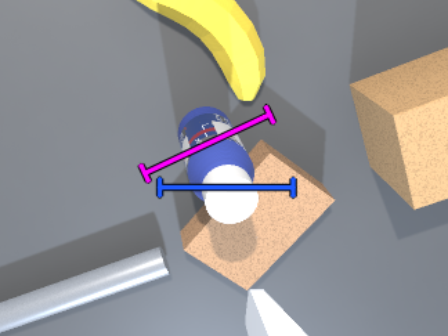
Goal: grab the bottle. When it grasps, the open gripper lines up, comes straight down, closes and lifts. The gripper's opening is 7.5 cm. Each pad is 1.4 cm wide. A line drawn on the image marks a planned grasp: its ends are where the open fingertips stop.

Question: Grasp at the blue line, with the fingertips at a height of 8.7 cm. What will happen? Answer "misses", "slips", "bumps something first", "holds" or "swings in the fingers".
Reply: holds
